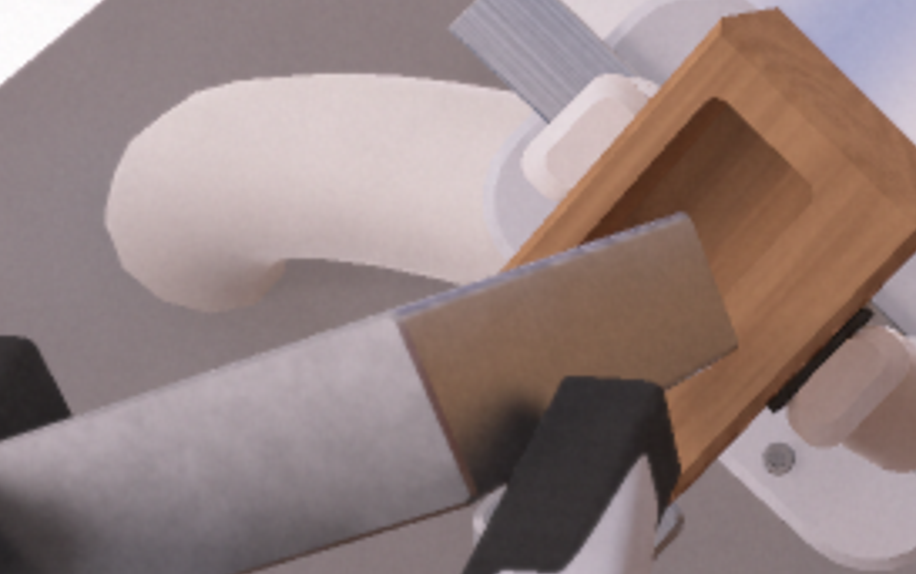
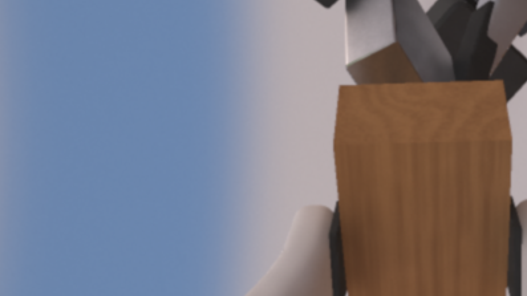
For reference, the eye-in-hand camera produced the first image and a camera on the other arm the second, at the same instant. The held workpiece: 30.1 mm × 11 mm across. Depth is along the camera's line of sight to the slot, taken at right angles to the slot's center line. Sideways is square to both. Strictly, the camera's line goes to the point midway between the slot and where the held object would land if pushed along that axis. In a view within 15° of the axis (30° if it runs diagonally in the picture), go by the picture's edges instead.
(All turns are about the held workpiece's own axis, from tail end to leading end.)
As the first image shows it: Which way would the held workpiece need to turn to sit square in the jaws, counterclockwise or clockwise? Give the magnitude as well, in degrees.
21.4° clockwise
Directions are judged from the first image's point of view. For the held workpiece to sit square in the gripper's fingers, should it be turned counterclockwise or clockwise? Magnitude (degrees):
21.4° clockwise
